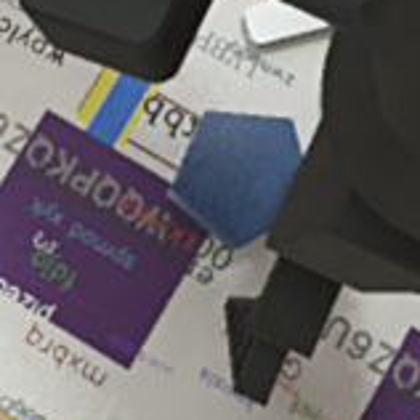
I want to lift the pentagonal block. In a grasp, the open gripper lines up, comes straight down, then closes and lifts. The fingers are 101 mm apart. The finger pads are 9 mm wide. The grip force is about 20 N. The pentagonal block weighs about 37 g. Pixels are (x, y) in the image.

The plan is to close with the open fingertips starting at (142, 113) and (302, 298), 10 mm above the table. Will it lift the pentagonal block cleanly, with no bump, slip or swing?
Yes.
